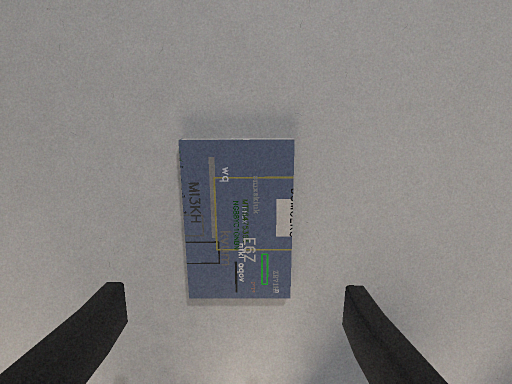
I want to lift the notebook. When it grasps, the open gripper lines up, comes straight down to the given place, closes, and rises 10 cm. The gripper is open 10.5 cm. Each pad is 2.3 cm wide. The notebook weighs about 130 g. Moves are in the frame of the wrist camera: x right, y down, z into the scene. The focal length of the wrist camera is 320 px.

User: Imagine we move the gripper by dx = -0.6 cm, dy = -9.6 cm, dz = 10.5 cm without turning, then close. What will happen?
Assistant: It's held firmly, and lifts cleanly.

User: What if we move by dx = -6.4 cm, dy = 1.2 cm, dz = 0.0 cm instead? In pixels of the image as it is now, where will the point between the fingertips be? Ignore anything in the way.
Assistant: (102, 329)

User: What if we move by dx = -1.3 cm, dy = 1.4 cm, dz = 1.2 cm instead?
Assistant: (211, 323)
